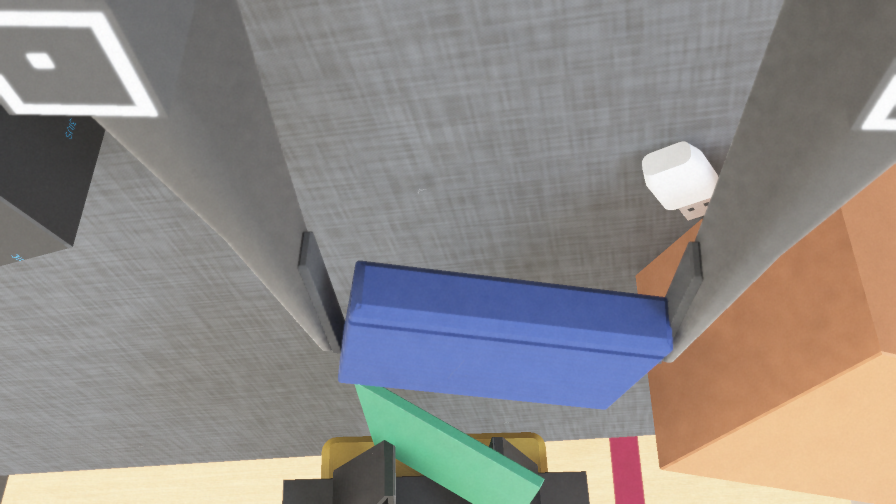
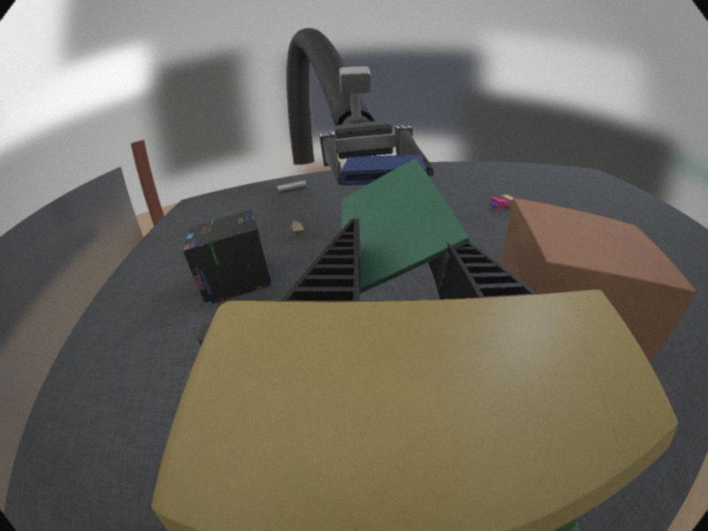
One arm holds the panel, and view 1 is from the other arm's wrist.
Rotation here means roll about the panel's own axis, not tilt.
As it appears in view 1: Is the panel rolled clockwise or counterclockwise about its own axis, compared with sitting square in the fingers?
Clockwise
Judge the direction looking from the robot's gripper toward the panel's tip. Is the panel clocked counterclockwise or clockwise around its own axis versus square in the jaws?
Counterclockwise
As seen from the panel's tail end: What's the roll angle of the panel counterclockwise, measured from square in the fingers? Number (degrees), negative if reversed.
32
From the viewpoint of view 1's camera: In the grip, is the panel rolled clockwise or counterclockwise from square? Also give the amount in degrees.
32° clockwise
